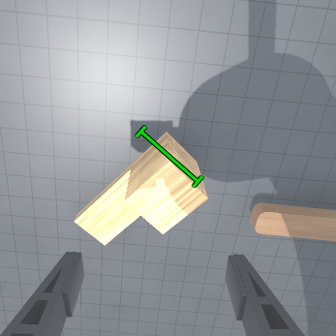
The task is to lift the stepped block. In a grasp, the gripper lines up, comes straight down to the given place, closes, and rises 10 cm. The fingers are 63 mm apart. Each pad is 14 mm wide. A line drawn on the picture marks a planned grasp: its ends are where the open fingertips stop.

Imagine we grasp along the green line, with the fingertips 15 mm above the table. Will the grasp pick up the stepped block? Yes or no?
Yes
